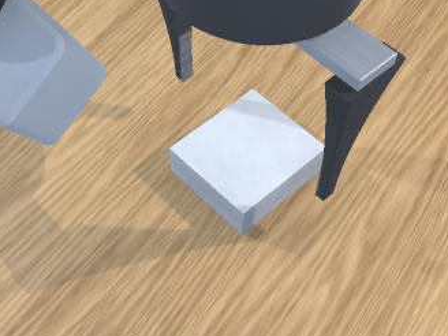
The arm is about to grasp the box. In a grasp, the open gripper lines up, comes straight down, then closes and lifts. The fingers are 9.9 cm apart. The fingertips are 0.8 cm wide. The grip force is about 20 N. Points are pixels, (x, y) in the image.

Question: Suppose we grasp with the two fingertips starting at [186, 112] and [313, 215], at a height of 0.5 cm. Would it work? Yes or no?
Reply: Yes
